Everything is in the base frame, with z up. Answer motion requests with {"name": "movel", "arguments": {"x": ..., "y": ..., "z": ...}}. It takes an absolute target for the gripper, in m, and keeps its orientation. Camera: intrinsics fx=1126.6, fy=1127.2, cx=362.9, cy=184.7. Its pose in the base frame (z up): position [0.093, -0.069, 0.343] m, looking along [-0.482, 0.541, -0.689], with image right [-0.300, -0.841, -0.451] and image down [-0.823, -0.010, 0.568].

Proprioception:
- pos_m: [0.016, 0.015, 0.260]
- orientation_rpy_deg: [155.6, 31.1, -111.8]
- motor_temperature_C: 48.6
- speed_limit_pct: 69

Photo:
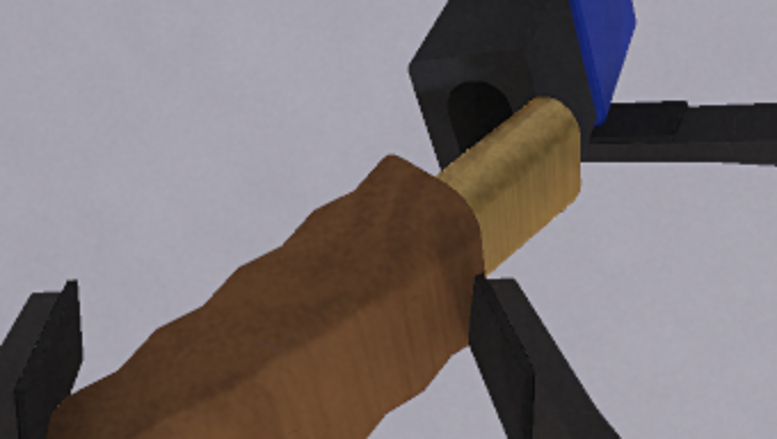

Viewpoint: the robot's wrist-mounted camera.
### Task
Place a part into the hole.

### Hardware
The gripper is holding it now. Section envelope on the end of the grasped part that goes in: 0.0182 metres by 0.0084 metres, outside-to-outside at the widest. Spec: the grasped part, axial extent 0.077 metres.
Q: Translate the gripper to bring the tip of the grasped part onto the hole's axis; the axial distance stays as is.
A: {"name": "movel", "arguments": {"x": 0.016, "y": 0.026, "z": 0.261}}

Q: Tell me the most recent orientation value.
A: [155.6, 31.1, -111.8]
